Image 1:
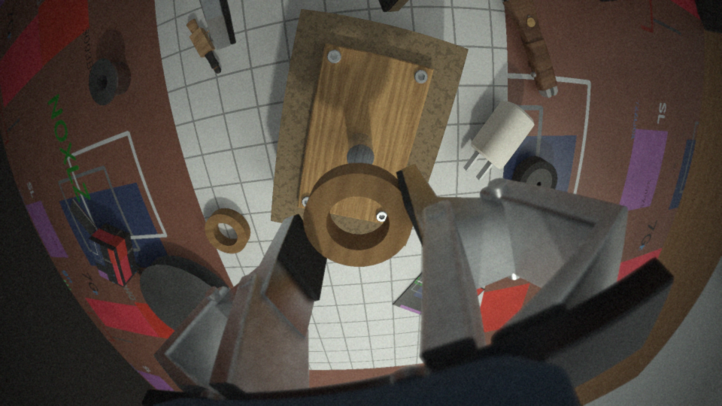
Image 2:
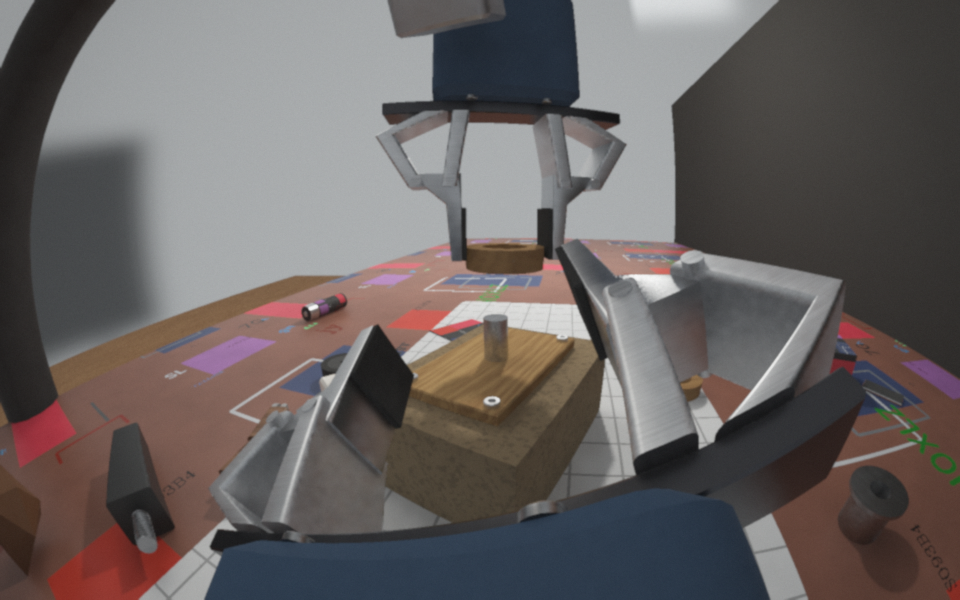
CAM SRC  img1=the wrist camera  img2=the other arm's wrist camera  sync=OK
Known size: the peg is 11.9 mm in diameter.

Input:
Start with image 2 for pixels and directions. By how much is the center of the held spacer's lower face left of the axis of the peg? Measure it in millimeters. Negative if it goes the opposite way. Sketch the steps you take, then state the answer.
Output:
Leading end at (504, 267), peg at (495, 317)
Gap along the axis ≈ 21.7 mm
Pushed straight on, it lands at (505, 309)
Its miss has a component of 9.6 px right
Scale that way ≈ 2.03 px/mm
Offset = 9.6 / 2.03 = 4.7 mm
Final answer: -4.7

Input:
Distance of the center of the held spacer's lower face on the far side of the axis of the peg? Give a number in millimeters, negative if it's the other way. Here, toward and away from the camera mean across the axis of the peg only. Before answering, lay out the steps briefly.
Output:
Image 2: leading end at (504, 267), peg at (495, 317)
Image 1: leading end at (358, 210), peg at (360, 157)
Let g be the gap along the axis, d the offset away from image 2's camera, and s the offset to the right in image 2
s ≈ 4.8 mm
In image 2 it looks 24.6 mm out along the axis: 0.95 g + 0.3 d = 24.6
In image 1 it looks 19.9 mm out along the axis: 0.32 g + 0.91 d + 0.27 s = 19.9
Solving: g = 21.9 mm, d = 12.8 mm
Final answer: +12.8
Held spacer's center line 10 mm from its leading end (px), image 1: (357, 223)
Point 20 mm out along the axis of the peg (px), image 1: (360, 174)
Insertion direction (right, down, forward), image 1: [0.00, -0.46, 0.89]
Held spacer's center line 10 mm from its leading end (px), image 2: (504, 247)
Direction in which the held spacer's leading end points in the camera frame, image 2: [0.01, 0.97, 0.25]
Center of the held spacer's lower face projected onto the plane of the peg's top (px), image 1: (358, 186)

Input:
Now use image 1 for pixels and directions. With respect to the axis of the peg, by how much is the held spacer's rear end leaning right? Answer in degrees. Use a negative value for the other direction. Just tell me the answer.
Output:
-1

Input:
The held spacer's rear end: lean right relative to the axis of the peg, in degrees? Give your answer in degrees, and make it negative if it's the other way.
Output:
-1
